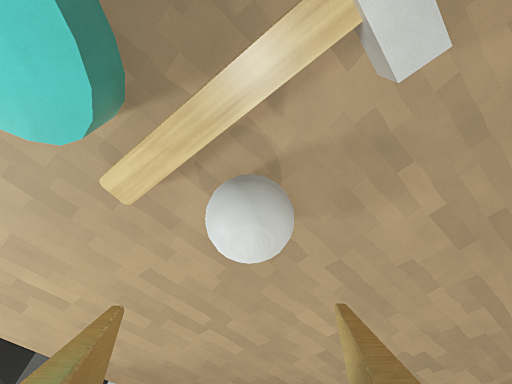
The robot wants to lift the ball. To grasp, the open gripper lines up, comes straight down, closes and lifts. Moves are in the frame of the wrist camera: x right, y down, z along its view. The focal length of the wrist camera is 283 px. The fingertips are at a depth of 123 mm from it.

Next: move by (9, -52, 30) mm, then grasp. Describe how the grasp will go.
A finger catches its edge, and pushes it aside.

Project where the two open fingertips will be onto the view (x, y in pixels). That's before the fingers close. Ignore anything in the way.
(167, 188) and (336, 188)

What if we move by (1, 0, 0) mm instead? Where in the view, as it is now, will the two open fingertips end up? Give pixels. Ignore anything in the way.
(126, 308) and (337, 306)

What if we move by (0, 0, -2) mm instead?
(122, 309) and (335, 307)

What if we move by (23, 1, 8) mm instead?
(181, 302) and (378, 301)

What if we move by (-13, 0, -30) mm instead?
(38, 346) and (319, 343)

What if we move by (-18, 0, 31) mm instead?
(116, 284) and (286, 283)
